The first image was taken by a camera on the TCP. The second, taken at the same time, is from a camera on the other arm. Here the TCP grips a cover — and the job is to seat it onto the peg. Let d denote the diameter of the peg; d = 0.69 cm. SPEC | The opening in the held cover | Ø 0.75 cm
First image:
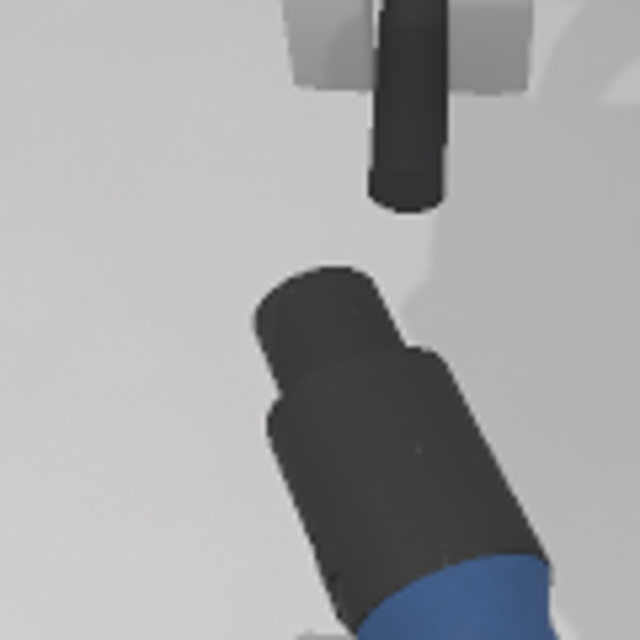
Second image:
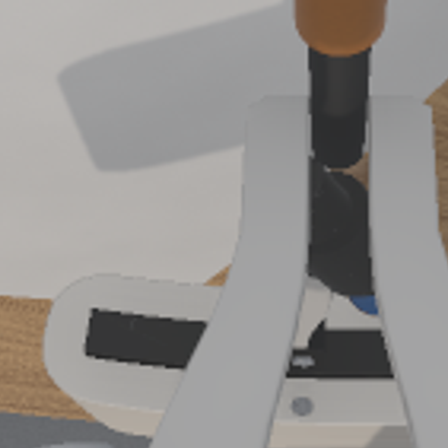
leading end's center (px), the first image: [314, 307]
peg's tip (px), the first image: [406, 192]
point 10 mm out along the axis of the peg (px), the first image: [402, 286]
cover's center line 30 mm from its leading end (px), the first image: [448, 598]
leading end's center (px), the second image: [286, 182]
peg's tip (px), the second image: [338, 147]
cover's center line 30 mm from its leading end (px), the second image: [363, 255]
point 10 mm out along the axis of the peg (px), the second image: [337, 174]
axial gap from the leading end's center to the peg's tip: 12.6 mm
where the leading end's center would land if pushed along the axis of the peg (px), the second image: [282, 148]
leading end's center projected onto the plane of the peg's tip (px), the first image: [324, 188]
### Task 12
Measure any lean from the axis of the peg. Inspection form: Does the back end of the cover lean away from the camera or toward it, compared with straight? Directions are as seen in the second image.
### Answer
The back end leans 8° toward the camera.
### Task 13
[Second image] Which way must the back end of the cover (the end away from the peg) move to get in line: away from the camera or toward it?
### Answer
Away from the camera
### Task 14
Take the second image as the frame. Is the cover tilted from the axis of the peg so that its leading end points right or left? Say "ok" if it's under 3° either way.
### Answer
left
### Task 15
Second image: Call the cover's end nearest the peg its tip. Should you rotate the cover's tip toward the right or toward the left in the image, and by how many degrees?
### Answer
Toward the right, 23°
